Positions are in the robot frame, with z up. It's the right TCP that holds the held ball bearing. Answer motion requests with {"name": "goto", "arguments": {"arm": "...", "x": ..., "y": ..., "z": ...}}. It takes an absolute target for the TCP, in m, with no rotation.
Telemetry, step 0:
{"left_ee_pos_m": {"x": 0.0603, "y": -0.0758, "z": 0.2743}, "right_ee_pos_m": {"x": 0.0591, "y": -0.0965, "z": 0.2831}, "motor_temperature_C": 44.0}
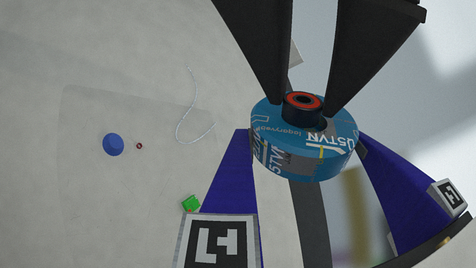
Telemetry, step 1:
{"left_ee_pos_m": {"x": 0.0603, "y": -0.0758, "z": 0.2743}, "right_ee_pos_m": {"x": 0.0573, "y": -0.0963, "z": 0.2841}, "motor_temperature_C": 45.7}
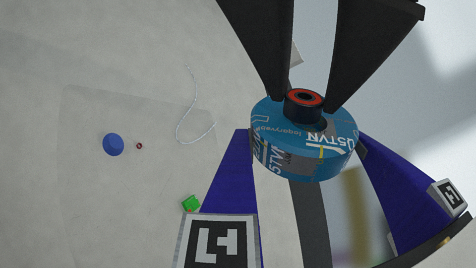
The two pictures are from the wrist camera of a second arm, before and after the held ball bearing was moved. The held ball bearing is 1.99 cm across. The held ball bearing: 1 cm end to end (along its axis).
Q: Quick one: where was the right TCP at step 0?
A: {"x": 0.0591, "y": -0.0965, "z": 0.2831}
